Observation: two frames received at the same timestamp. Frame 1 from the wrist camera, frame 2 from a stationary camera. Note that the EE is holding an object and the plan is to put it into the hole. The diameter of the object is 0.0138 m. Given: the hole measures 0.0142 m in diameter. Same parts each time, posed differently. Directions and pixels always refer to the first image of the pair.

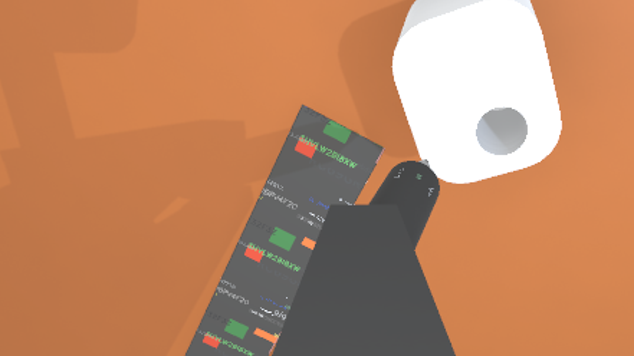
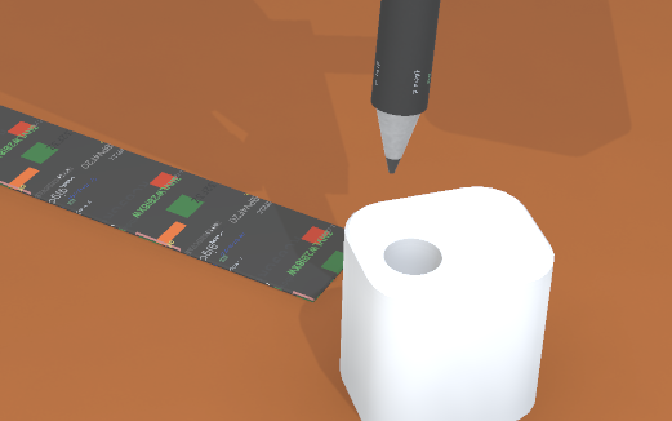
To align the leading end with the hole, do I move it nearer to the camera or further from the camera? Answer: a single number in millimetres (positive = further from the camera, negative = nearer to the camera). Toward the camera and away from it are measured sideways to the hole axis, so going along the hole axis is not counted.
-4.7
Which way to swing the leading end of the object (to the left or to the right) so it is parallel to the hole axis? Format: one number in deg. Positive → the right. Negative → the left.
-7

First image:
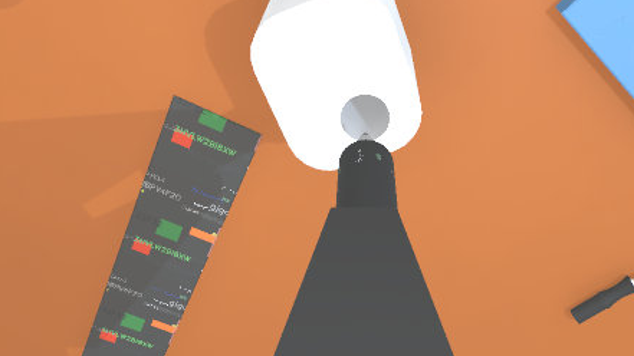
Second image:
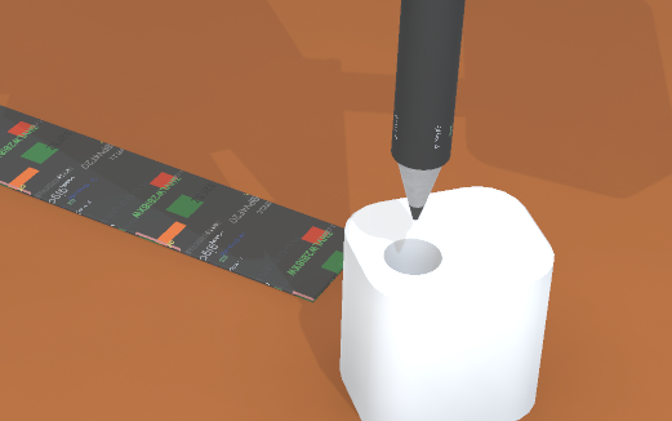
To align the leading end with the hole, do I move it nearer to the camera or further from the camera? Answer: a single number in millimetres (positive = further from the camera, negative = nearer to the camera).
0.0
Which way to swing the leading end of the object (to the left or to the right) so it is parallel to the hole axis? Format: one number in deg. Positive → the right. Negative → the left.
0

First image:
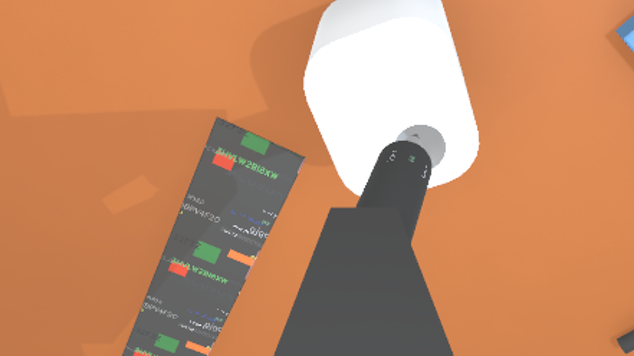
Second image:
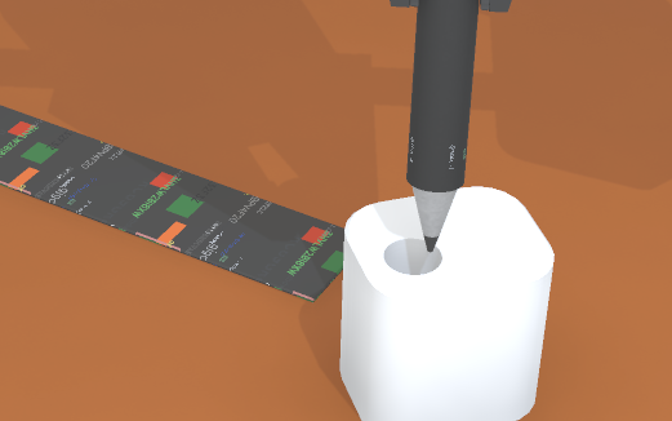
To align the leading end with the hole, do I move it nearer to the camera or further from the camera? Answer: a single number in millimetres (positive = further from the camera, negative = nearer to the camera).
4.2
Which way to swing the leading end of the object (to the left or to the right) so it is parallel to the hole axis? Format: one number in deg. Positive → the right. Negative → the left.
-10

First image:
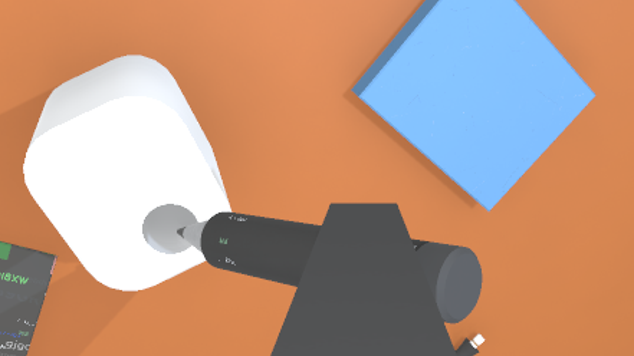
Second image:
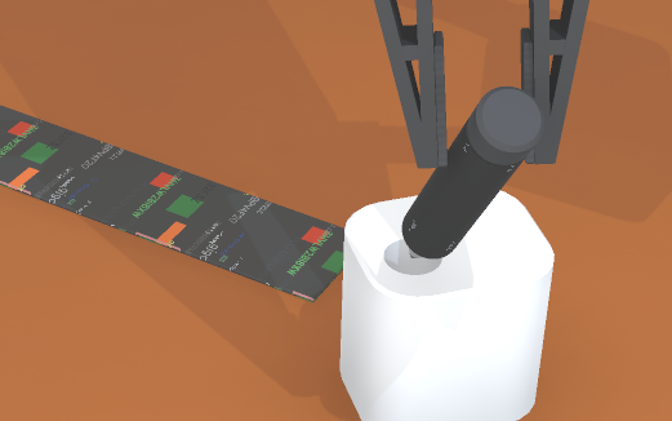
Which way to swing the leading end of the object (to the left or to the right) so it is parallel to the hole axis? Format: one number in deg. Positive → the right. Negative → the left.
32

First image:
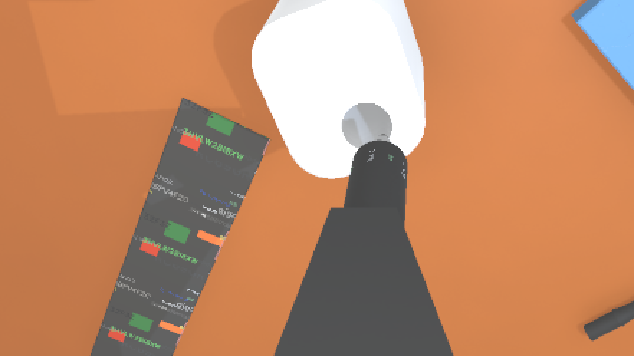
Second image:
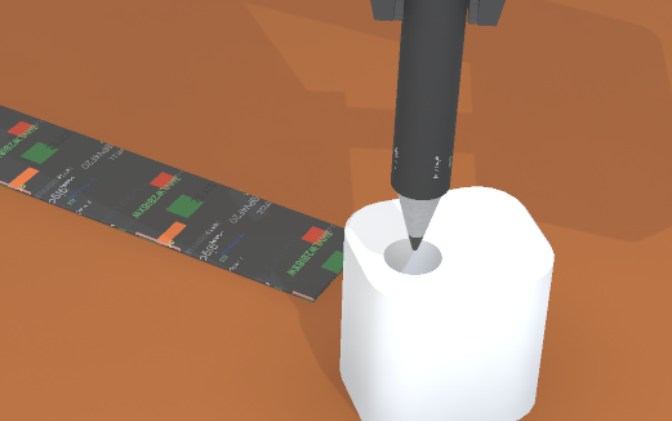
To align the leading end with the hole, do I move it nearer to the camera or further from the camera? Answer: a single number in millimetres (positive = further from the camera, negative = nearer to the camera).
0.6
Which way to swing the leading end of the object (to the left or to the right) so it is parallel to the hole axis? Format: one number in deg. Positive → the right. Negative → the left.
-1
